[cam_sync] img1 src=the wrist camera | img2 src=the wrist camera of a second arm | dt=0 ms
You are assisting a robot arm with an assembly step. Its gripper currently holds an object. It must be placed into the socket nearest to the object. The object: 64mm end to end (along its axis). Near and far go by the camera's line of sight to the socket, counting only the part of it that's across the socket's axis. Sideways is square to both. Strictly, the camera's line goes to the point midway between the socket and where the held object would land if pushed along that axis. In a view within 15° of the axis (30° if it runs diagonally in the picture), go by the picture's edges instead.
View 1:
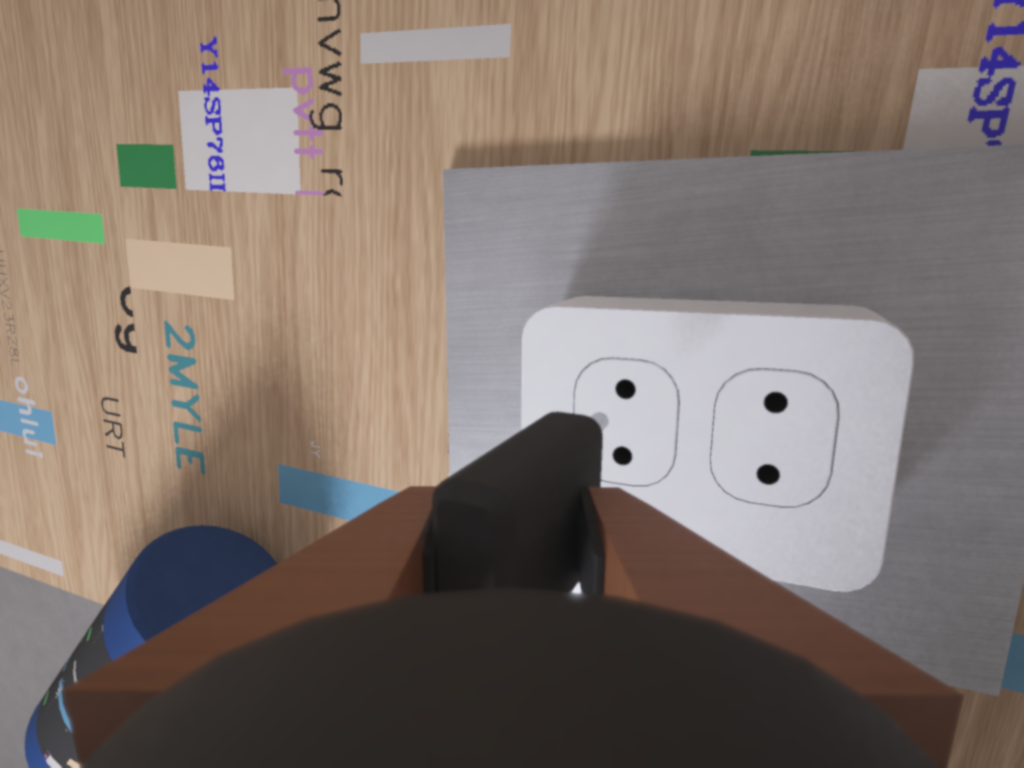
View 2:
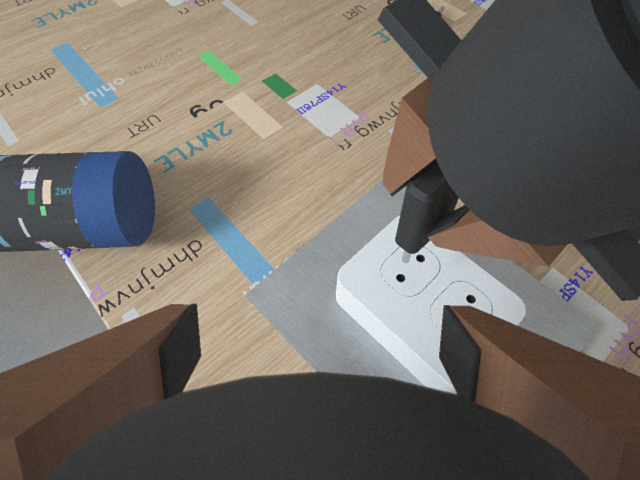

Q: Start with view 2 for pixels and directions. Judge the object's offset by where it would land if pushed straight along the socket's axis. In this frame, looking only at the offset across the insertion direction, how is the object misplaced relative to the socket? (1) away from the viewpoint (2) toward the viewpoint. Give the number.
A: 2
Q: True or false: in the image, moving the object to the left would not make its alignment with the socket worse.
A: False
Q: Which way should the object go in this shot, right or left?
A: It should go right.
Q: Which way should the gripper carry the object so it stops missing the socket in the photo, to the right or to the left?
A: It should carry it to the right.
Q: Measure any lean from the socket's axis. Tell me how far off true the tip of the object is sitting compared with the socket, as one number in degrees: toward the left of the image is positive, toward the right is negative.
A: -3°
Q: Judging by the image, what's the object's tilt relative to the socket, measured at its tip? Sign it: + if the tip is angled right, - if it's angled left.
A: 3°
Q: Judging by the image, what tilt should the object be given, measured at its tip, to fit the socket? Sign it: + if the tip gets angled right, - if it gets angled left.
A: -3°
